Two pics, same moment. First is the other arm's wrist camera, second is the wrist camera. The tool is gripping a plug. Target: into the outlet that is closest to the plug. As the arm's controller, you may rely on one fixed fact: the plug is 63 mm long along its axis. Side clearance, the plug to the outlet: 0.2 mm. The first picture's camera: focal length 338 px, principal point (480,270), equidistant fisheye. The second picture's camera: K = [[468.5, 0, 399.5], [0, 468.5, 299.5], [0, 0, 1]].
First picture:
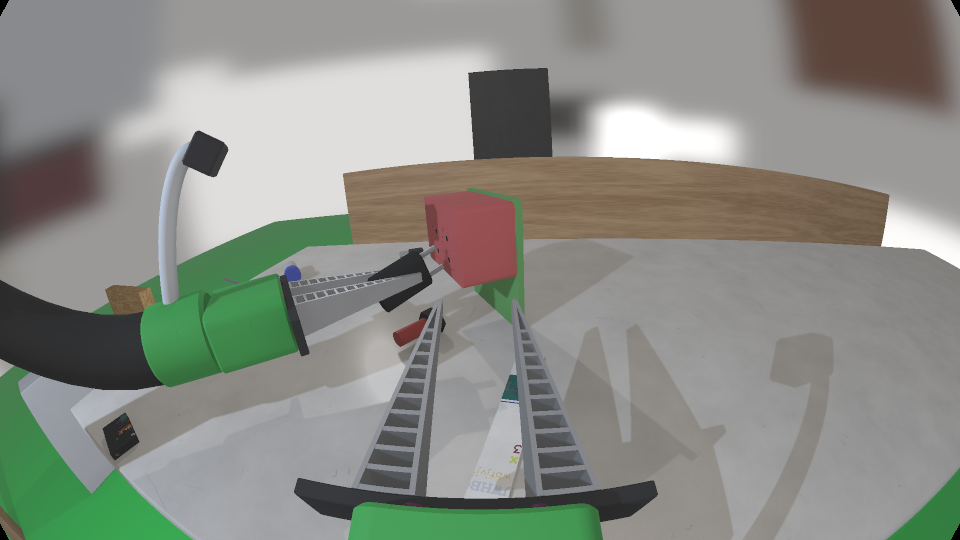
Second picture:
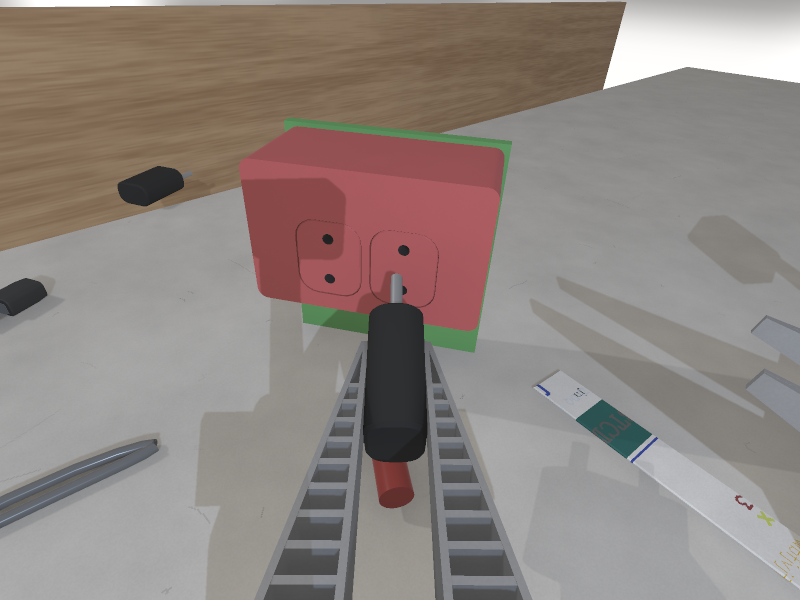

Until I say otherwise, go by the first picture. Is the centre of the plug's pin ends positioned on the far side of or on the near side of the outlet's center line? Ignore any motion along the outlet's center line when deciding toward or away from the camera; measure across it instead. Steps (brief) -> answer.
The first picture: tip at (439,256), outlet at (447,249)
The second picture: tip at (396,291), outlet at (402,270)
Let g be the gap along the axis, d the offset away from the first picture's camera, and s the offset downward in the first picture
s ≈ 4.7 mm
In the first picture it looks 8.5 mm out along the axis: 0.96 g + 0.28 d = 8.5
In the second picture it looks 0.9 mm across the axis (right is positive): -0.82 d + 0.57 s = 0.9
Solving: g = 8.2 mm, d = 2.2 mm
Answer: Far side
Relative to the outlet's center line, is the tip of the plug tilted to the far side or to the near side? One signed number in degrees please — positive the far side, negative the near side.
7
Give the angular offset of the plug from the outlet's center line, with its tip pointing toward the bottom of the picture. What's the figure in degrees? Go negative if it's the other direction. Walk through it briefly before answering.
Tip at (439,256)
20 mm back along its center line: (420,268)
If it were straight, that would be at (416,261)
The difference has a component of 8.1 px toward the bottom of the picture
At about 1.19 px/mm, that's 8.1 / 1.19 = 6.8 mm
Its tail end leans asin(6.8 / 20) = 20° that way, so its tip points toward the top of the picture
Answer: -20
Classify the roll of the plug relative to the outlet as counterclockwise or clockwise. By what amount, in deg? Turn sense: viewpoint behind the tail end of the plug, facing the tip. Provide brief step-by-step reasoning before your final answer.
Across its tip, its midline runs from (434,245) to (444,267)
Matched to the outlet, that would run from (434,245) to (444,267)
So it's rolled about 0°
Answer: 0 deg
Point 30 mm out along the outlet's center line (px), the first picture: (414,255)
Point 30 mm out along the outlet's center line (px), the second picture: (385,313)
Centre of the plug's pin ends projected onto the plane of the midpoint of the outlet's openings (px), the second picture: (400,281)
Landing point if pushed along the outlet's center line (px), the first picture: (448,254)
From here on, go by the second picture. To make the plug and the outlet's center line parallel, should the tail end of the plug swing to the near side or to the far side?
Near side
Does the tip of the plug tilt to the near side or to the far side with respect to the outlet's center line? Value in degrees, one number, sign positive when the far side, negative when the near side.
-13
